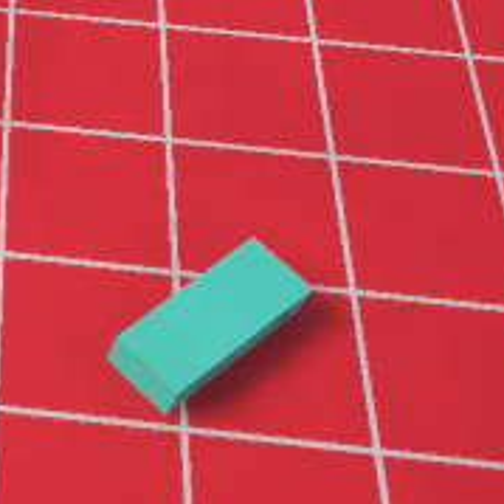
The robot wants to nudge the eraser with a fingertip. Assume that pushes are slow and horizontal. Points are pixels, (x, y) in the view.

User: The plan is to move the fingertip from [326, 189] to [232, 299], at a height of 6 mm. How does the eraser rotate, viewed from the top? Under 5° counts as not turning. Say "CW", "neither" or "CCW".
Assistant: neither
